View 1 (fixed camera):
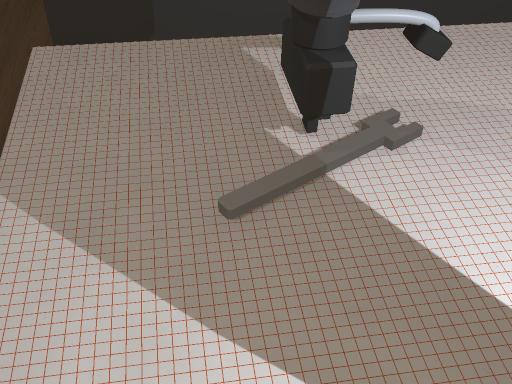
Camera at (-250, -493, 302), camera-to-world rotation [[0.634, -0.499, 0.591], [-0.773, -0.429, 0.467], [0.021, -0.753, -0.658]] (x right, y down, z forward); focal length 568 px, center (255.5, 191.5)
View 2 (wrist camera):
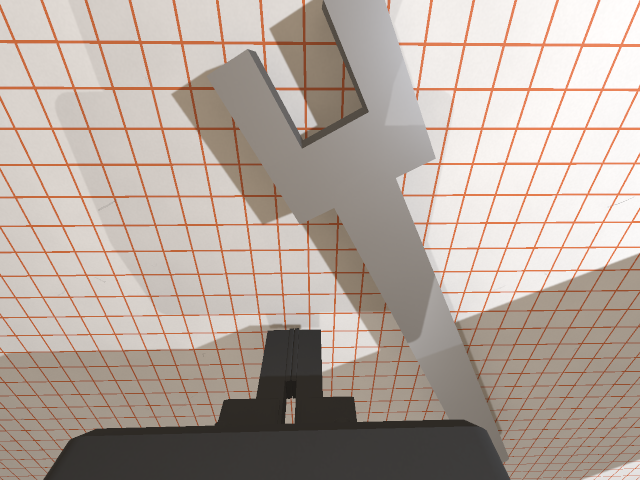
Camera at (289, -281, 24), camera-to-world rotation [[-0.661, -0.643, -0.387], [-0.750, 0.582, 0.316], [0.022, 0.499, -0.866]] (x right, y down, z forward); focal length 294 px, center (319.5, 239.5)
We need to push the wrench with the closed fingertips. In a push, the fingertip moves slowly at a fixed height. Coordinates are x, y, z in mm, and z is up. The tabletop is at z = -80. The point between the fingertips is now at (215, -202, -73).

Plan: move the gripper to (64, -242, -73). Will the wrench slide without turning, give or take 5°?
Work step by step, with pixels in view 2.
The push goes from (295, 336) to (508, 431).
In view 2, it goes mostly right.
The center of mass is at (422, 315).
The push's line passes below the center of mass.
Pushing right, below the center of mass, turns it counterclockwise.
Answer: No.
